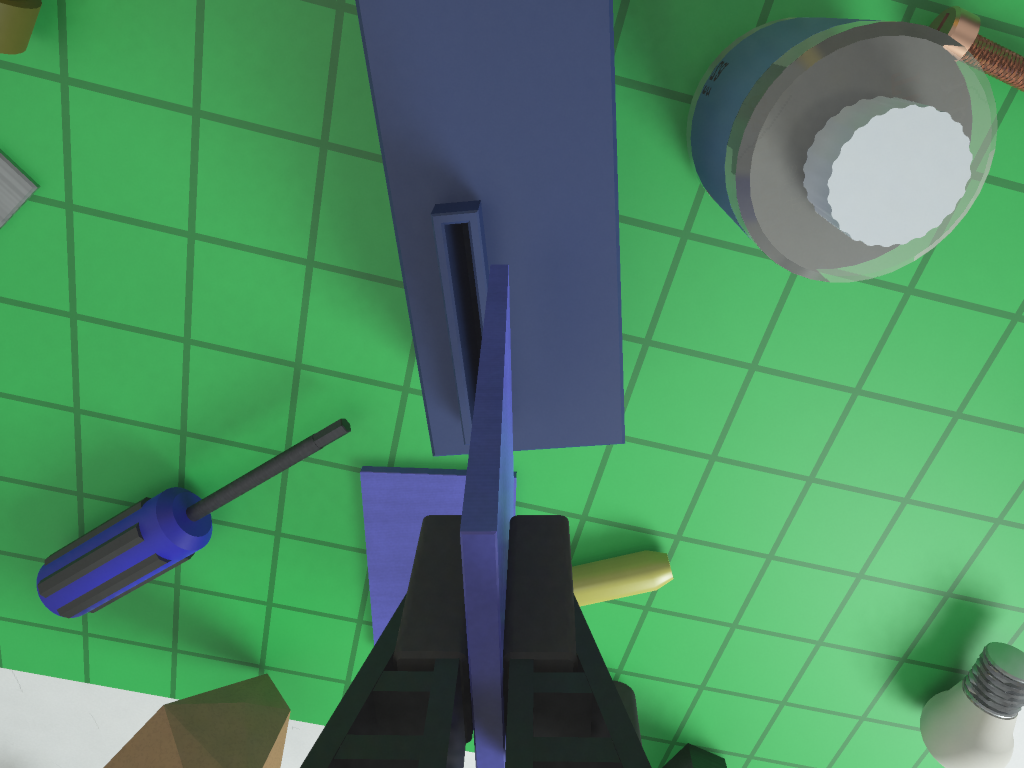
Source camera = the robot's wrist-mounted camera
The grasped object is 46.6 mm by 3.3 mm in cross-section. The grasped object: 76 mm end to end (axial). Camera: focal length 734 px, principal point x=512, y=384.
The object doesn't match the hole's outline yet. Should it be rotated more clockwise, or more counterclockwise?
It should be rotated more counterclockwise.
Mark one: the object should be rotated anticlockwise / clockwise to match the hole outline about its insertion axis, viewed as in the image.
anticlockwise
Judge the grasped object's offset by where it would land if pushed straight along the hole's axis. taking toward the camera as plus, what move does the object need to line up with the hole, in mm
+2.4 mm
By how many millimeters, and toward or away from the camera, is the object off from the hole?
2.4 mm away from the camera.
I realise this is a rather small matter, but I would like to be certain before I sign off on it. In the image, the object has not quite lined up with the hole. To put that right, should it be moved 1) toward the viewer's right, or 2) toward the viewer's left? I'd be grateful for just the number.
2
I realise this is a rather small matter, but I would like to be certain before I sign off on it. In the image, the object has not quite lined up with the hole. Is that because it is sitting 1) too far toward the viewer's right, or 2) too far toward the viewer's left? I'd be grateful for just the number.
1
